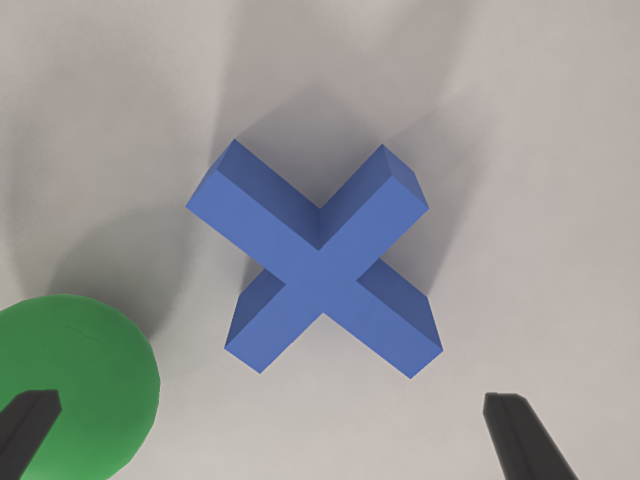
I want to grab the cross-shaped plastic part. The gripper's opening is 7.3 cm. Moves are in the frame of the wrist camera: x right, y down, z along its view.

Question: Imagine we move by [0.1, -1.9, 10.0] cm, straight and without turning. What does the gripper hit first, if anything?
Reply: Nothing
